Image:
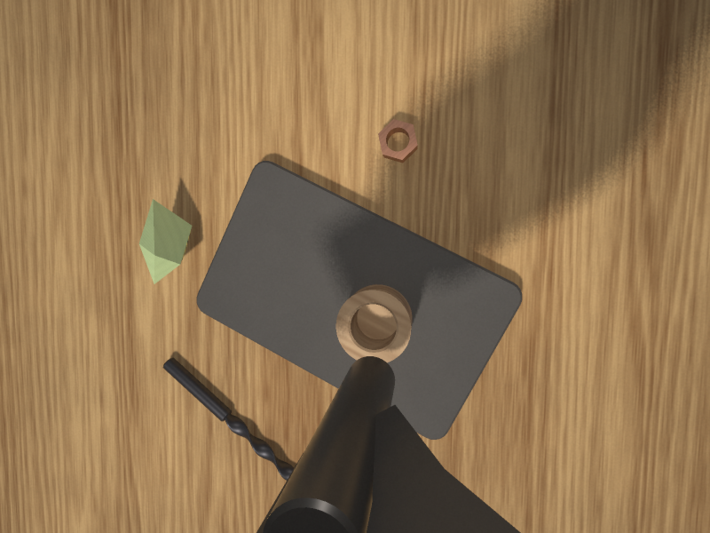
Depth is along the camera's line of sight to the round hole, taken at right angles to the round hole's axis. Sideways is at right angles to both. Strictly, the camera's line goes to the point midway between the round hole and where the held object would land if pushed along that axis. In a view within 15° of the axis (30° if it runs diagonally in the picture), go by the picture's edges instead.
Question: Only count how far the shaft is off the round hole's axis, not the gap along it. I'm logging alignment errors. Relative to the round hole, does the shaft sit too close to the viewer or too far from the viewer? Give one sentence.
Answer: It sits too far from the viewer.

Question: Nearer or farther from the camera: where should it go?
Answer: nearer

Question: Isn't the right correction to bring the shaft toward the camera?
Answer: Yes

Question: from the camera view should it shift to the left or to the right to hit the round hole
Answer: to the left
